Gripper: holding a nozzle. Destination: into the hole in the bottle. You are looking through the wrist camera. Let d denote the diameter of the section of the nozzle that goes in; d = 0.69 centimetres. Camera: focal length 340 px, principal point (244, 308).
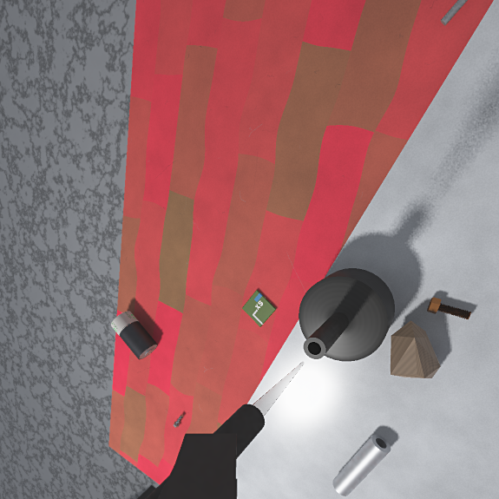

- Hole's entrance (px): (314, 348)
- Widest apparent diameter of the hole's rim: 14 px
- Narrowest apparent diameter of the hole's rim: 12 px
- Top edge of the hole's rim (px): (314, 342)
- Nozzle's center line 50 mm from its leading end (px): (254, 414)
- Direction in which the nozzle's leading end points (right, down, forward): [0.52, -0.28, 0.80]

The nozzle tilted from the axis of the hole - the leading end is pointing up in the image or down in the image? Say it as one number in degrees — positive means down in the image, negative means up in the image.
-1.9

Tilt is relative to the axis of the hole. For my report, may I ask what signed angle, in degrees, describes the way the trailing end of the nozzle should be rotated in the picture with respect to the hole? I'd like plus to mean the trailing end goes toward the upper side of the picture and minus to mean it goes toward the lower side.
+1.9°

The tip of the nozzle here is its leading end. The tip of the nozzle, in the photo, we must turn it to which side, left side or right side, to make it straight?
left

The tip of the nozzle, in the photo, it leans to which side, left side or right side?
right

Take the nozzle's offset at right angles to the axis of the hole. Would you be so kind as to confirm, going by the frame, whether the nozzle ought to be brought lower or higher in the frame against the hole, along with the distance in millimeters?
Higher, 1.3 mm

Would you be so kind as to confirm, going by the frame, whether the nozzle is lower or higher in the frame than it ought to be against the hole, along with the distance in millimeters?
Lower, 1.3 mm
